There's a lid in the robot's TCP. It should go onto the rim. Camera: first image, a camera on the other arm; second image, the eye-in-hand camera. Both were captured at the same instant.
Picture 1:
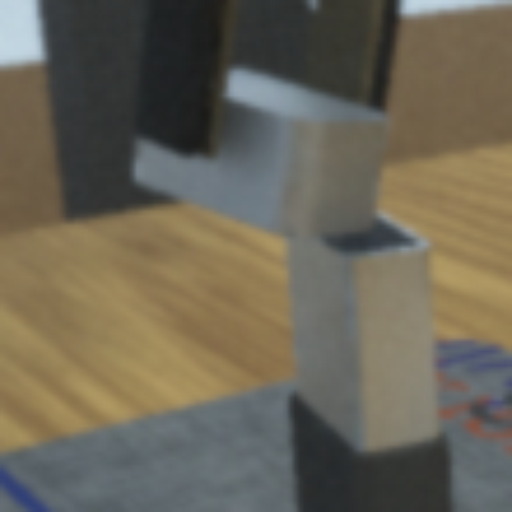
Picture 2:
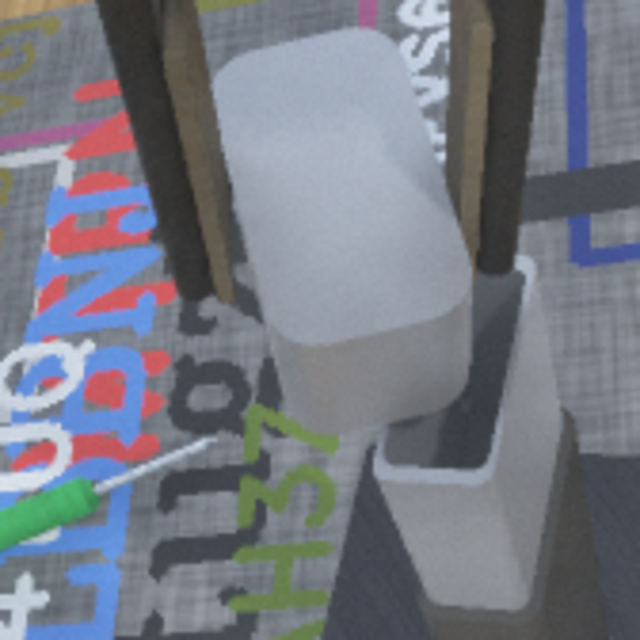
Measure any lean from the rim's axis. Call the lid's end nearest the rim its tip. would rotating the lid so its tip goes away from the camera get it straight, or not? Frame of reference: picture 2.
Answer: no

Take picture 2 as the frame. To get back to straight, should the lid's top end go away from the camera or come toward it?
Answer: Away

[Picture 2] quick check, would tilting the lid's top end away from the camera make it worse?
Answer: no

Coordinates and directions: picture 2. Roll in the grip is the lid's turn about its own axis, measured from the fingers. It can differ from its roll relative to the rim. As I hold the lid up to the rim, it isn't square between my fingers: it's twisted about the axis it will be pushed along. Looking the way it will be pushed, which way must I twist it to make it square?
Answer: Clockwise

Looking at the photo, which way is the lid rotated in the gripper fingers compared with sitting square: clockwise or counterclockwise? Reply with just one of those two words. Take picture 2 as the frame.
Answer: counterclockwise

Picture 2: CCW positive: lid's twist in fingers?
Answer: +10°

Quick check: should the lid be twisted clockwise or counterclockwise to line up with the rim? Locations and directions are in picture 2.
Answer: clockwise

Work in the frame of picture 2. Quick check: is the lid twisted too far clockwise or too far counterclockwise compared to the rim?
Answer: counterclockwise

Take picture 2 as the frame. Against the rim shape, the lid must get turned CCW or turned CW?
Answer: CW

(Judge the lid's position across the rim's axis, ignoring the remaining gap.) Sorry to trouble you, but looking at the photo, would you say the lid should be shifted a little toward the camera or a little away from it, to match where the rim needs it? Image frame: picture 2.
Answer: toward

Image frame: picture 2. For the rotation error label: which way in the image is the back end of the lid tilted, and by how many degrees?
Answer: Right, 9°

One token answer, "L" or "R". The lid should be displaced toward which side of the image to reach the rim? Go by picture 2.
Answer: R

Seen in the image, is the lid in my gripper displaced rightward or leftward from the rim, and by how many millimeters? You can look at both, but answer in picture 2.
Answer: Leftward, 6.4 mm
